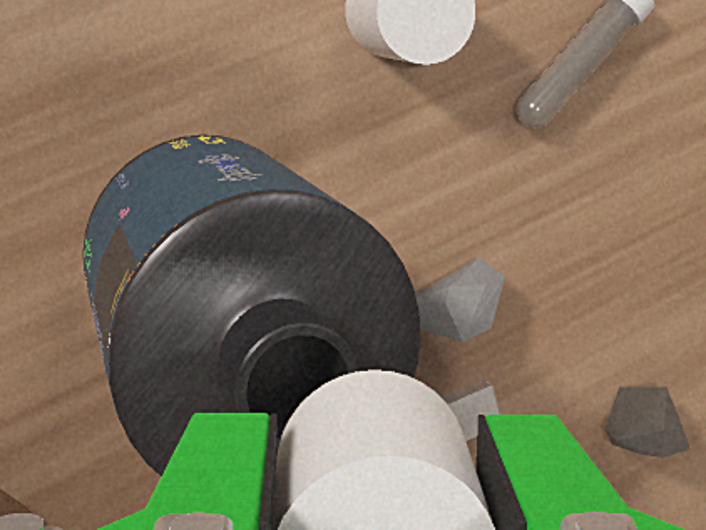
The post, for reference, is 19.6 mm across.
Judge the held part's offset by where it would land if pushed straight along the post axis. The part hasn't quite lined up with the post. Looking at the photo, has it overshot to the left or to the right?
It has overshot to the right.
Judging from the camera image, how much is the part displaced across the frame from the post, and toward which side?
1.2 mm toward the right
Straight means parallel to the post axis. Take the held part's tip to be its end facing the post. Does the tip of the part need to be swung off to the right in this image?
No.
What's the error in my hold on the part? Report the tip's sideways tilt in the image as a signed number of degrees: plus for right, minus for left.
14°
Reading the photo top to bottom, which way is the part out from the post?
Toward the top
